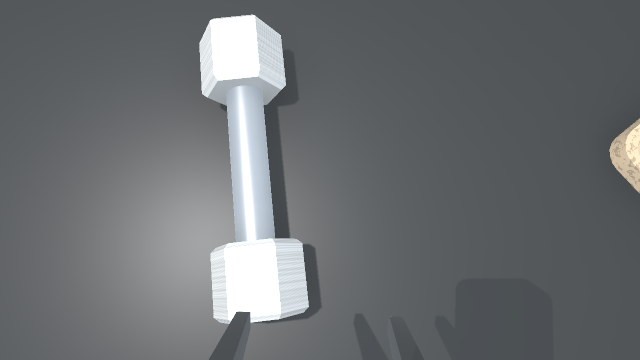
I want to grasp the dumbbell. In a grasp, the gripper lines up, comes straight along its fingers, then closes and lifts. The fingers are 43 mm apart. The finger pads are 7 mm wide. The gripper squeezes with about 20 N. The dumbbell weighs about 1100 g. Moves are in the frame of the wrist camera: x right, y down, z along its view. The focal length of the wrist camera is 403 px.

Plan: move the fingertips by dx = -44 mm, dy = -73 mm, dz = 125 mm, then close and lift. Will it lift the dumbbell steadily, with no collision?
No

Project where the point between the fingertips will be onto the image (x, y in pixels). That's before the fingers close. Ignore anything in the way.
(248, 132)
